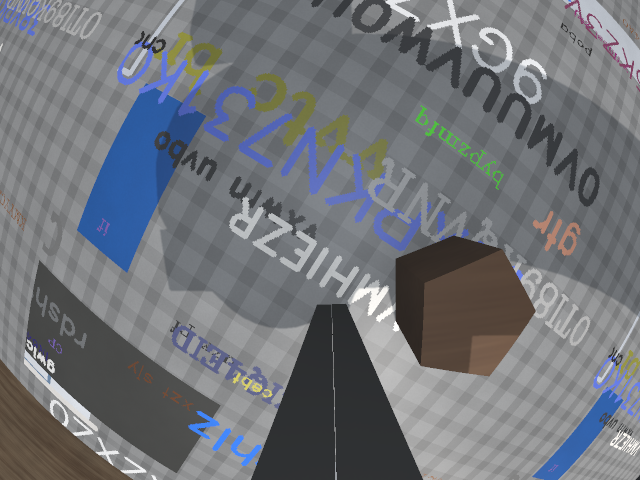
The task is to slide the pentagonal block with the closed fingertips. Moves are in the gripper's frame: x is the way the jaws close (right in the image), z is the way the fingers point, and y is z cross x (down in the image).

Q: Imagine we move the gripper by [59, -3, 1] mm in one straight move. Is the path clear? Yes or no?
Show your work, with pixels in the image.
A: Path of the gripper's tip: [332, 318] to [465, 301]
Height above the table: 8 mm to 8 mm
After 18 mm, a finger hits the pentagonal block at [422, 365].
Answer: No

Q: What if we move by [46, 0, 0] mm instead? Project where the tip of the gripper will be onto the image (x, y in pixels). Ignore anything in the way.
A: [438, 311]

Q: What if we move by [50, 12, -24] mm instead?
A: [459, 369]

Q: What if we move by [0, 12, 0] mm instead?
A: [332, 339]

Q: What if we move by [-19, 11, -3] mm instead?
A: [289, 342]

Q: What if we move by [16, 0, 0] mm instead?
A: [370, 316]

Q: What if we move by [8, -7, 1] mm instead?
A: [351, 302]
